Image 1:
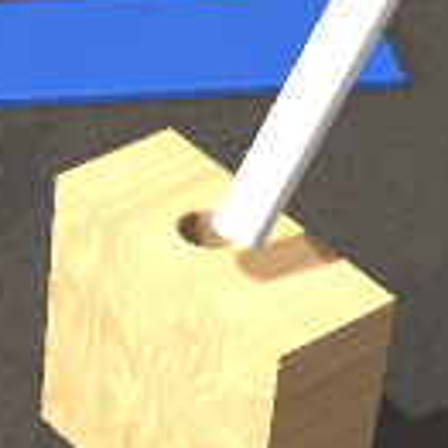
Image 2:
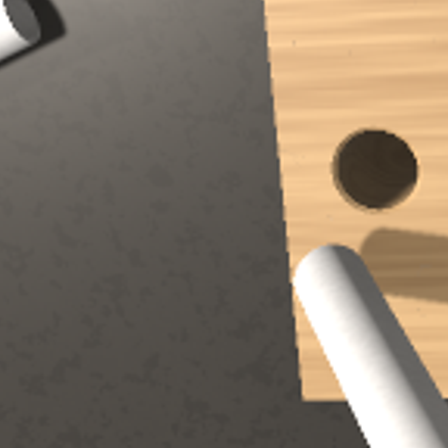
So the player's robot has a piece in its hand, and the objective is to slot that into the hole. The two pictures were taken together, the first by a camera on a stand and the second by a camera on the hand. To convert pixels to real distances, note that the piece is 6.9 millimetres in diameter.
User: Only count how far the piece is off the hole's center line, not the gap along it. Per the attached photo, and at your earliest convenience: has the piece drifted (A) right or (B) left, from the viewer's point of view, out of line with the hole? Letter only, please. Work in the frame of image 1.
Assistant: A
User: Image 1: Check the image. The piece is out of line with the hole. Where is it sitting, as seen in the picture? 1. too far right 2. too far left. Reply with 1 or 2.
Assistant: 1
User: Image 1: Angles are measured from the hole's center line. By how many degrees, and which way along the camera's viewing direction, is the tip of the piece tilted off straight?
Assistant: 14° toward the camera
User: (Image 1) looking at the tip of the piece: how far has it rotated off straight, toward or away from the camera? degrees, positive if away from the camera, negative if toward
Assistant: -14°
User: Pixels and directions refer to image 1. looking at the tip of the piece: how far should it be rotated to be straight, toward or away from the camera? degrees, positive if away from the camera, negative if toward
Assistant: +14°
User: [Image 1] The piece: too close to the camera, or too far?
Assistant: Too close
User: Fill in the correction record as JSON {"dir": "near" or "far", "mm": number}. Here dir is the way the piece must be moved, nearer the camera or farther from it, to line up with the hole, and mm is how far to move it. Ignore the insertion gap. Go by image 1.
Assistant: {"dir": "far", "mm": 9}
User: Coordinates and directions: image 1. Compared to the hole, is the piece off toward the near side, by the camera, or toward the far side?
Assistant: Toward the near side, 9 mm.
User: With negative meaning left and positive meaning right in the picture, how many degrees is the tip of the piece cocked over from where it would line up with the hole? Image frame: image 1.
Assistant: -20°
